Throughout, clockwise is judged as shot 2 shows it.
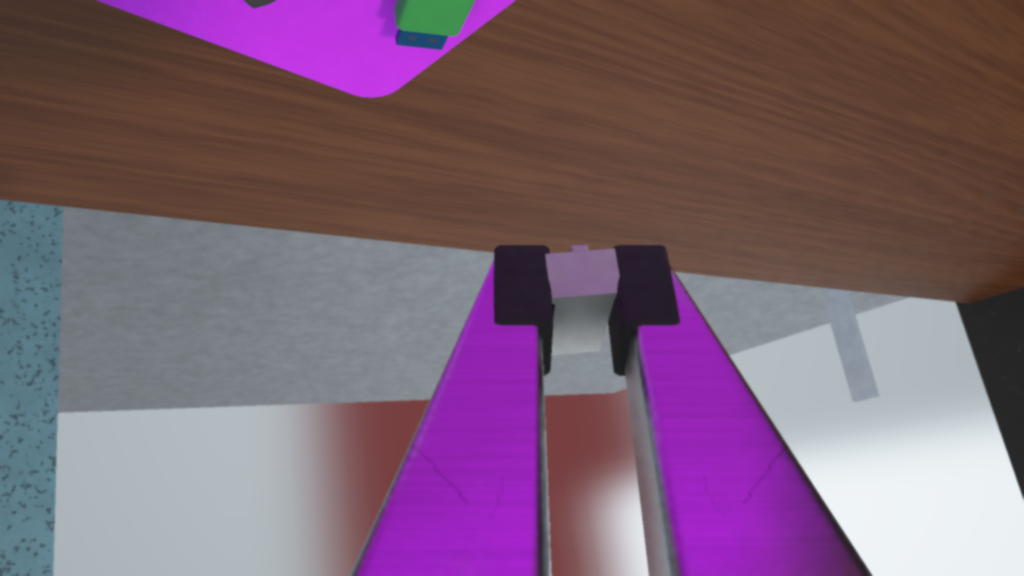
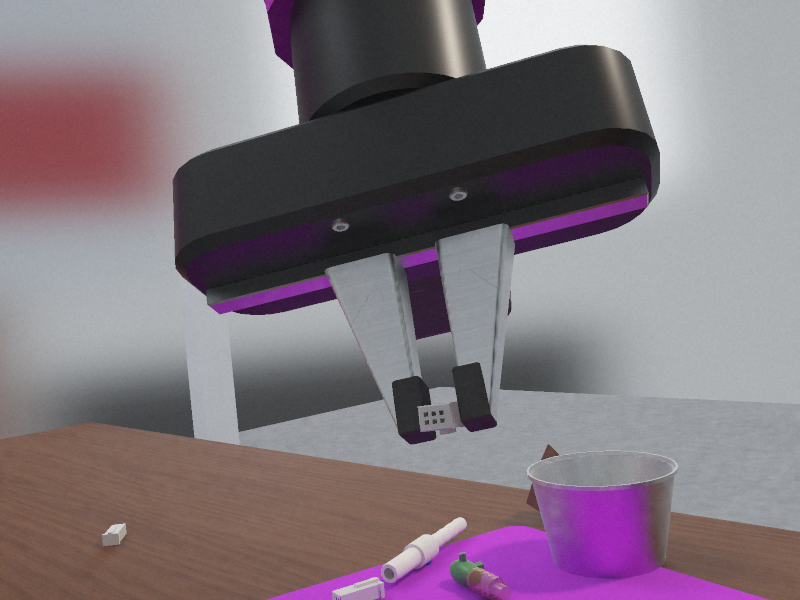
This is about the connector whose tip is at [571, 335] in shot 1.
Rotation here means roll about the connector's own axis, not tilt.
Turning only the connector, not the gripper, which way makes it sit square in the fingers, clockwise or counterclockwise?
counterclockwise
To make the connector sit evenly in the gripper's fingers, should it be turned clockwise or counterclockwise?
counterclockwise
